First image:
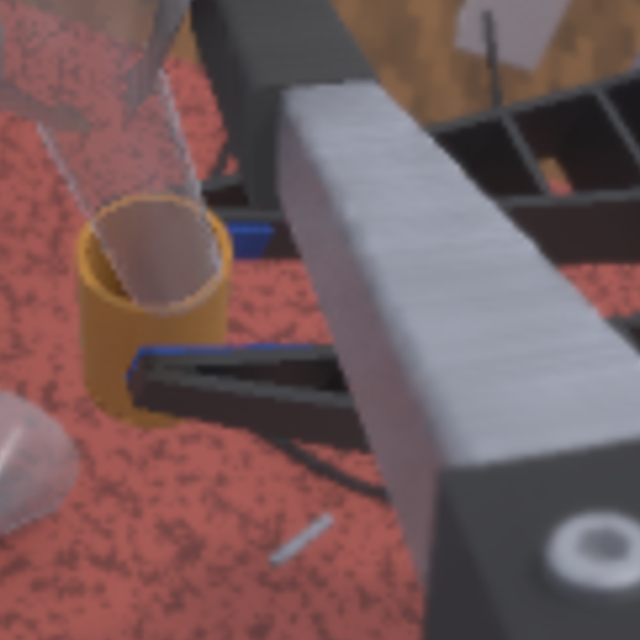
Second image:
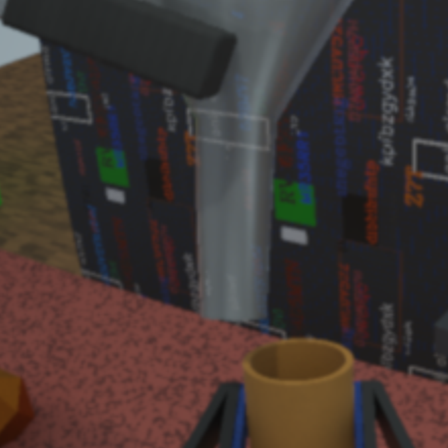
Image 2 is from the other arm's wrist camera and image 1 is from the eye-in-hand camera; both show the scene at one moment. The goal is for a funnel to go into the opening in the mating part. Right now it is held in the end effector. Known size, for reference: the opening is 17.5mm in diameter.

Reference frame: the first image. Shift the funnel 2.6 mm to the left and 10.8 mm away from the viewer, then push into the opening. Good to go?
Not yet. Tilt the funnel's rear end 14.7° to the right, pivoting on its tip. Then make that move, and push it straight in.
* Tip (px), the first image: (174, 275)
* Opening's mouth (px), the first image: (153, 250)
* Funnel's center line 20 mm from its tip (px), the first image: (130, 170)
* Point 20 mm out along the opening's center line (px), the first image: (154, 144)
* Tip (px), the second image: (233, 316)
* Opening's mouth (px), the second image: (297, 360)
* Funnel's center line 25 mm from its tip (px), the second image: (234, 176)
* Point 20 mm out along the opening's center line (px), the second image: (293, 254)
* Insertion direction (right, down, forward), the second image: [0.01, 0.98, 0.22]
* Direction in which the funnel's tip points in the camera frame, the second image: [-0.01, 1.00, -0.04]
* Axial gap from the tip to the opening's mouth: 8.6 mm
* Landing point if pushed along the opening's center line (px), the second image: (237, 360)
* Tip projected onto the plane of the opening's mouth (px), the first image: (173, 318)

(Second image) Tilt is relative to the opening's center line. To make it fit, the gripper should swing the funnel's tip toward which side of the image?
Right

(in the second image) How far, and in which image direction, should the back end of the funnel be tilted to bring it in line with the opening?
3.3° to the left

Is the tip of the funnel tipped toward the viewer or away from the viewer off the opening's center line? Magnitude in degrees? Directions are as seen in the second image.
14.5° toward
